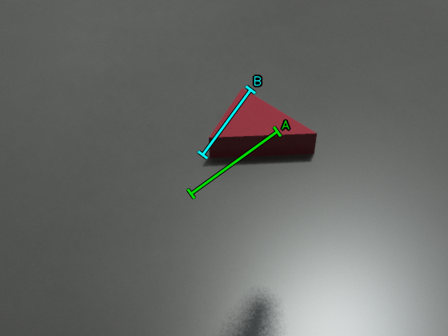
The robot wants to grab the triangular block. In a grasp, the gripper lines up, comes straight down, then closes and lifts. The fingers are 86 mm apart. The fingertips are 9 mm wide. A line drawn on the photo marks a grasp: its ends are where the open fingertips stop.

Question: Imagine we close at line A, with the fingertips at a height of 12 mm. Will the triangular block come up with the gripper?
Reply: No
